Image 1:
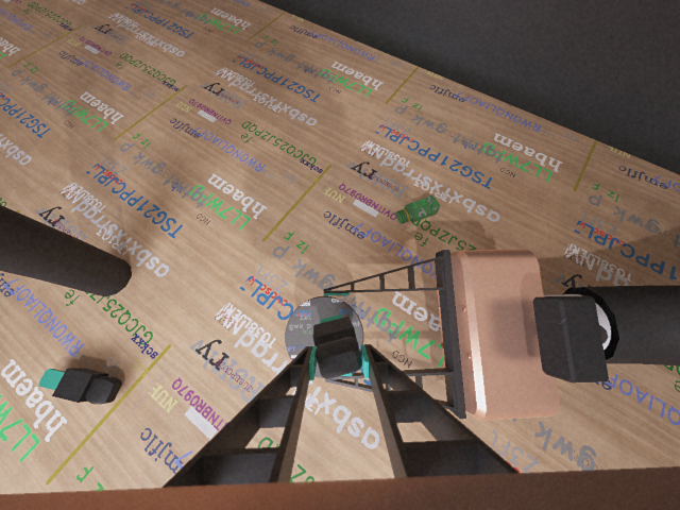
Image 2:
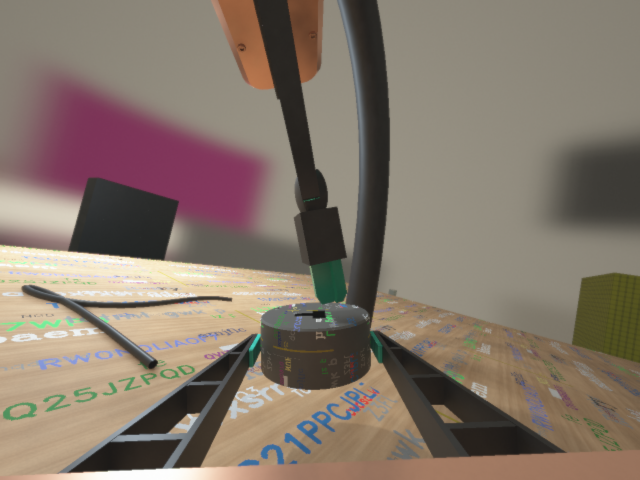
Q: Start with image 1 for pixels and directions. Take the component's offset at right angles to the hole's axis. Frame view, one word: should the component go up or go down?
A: down
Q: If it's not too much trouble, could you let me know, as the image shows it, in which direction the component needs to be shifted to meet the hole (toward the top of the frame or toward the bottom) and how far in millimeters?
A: Toward the bottom of the frame, 11.3 mm
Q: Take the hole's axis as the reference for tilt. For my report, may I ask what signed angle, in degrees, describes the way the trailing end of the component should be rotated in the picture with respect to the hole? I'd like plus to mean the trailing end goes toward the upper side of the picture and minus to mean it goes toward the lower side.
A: +10°
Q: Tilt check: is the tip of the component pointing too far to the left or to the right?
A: left
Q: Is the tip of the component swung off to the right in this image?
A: No.
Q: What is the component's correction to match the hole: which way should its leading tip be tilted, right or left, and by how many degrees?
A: Right, 4 degrees
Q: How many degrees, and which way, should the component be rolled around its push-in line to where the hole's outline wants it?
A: 12° clockwise.
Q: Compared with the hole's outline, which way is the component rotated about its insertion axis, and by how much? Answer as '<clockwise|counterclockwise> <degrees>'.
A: counterclockwise 12
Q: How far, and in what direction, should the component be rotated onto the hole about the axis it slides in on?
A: 12 degrees clockwise
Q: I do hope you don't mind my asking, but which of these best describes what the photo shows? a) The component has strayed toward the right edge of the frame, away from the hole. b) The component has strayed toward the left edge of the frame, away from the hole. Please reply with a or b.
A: a
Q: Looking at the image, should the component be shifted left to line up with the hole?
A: Yes
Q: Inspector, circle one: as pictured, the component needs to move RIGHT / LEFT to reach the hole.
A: Left
